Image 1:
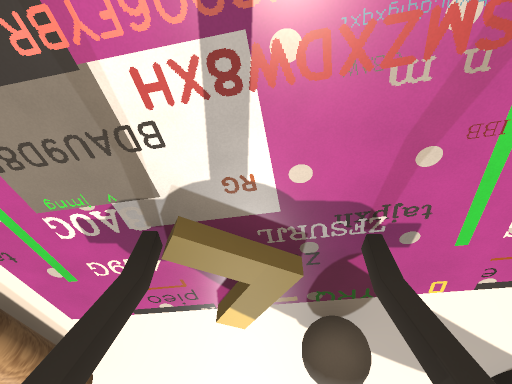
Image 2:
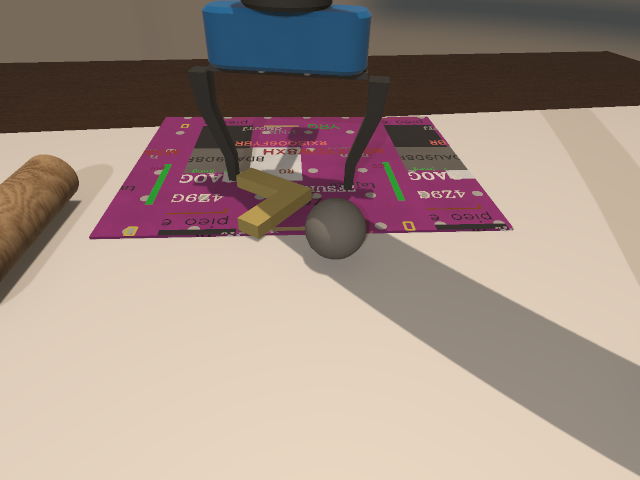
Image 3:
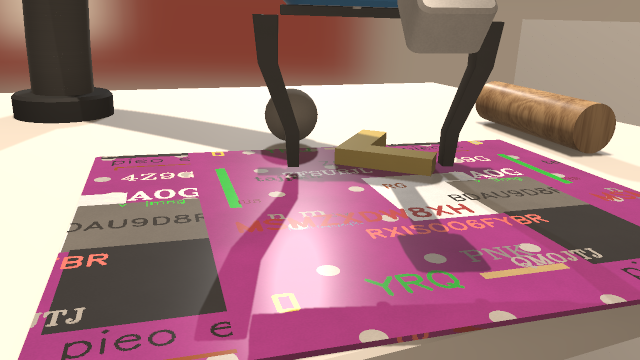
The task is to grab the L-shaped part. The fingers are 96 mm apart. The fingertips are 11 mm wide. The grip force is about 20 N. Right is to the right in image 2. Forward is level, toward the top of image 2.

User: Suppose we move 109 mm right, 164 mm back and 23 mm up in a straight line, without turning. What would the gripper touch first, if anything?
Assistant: The L-shaped part
